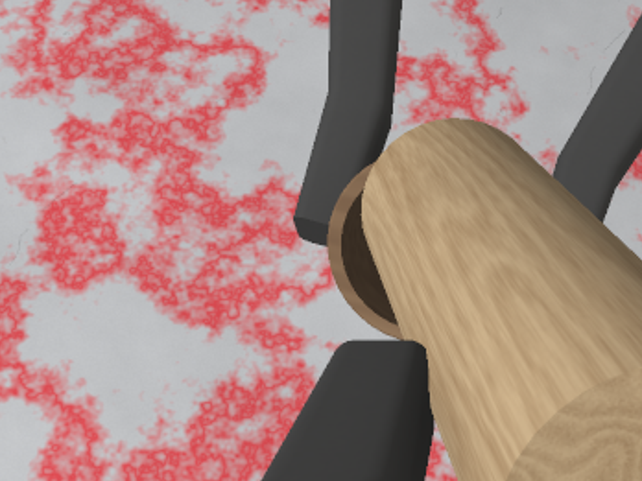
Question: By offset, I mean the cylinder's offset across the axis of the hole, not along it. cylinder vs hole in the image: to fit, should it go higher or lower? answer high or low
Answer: low
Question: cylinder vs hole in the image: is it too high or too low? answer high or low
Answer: high
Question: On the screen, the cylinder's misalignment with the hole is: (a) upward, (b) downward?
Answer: (a) upward
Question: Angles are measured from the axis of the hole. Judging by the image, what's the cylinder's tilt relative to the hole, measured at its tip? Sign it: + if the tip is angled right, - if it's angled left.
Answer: -18°
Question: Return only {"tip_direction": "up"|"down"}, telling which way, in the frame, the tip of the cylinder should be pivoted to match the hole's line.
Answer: {"tip_direction": "down"}
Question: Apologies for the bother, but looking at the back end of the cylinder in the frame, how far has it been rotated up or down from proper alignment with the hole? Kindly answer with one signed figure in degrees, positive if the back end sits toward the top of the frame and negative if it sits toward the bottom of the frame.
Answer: -6°
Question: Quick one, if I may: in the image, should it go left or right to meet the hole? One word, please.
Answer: left
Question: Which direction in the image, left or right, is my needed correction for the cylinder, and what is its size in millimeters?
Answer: Left, 6.8 mm
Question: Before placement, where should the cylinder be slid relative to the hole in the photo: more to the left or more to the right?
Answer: It should be slid more to the left.
